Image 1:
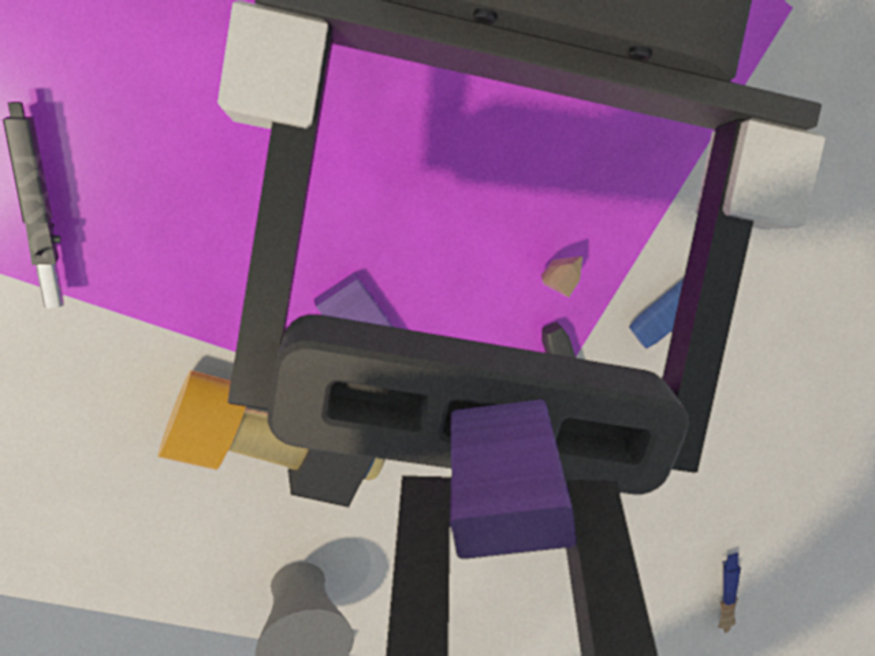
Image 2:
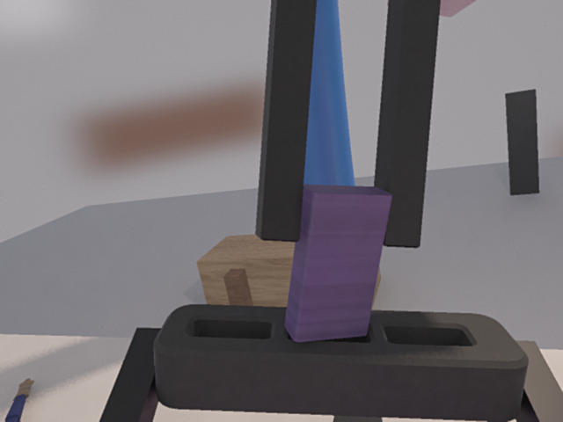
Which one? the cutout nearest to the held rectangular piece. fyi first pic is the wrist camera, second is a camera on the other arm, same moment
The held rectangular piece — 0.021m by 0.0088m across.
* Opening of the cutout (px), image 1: (493, 427)
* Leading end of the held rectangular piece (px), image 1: (500, 422)
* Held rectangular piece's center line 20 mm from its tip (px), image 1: (506, 473)
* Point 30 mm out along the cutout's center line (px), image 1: (515, 511)
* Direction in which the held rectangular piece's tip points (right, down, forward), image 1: [0.02, -0.38, 0.93]
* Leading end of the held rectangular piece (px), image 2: (325, 329)
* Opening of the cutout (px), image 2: (328, 329)
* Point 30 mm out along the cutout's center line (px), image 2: (334, 223)
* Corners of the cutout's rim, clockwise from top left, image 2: (288, 319), (366, 322), (372, 341), (287, 338)
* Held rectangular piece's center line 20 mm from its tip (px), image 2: (336, 259)
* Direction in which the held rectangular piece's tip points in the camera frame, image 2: [-0.11, 0.96, 0.27]
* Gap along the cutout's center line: 1 mm
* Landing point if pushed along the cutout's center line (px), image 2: (325, 333)
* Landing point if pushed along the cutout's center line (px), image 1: (499, 420)
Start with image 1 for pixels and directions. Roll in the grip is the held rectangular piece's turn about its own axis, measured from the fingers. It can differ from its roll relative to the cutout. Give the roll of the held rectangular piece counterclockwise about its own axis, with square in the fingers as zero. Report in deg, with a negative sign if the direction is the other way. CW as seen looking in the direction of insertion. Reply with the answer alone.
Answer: 10.1
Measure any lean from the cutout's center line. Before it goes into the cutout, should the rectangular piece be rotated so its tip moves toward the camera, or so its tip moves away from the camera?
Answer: It should be rotated so its tip moves toward the camera.
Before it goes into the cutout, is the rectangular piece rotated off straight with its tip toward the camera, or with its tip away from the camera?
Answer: It's rotated with its tip away from the camera.
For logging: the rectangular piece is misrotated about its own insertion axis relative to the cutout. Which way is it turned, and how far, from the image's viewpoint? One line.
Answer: counterclockwise 21.1 degrees
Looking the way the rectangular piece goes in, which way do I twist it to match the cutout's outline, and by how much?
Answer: Clockwise, 21.1°
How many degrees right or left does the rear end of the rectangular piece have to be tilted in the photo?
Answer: 4.6° right.
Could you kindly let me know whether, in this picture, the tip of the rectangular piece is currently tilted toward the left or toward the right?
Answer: The tip is tilted toward the right.
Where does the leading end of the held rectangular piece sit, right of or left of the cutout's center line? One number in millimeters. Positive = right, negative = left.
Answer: 2
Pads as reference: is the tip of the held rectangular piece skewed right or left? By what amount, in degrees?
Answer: 0.0°
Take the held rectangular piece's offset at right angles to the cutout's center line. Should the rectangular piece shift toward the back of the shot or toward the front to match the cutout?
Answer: Toward the back
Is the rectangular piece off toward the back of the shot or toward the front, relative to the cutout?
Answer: Toward the front
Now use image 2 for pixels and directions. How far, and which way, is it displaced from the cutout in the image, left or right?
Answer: 1 mm left
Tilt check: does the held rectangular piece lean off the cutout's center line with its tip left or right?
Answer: Left
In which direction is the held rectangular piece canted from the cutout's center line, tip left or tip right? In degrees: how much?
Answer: Left, 5.2°
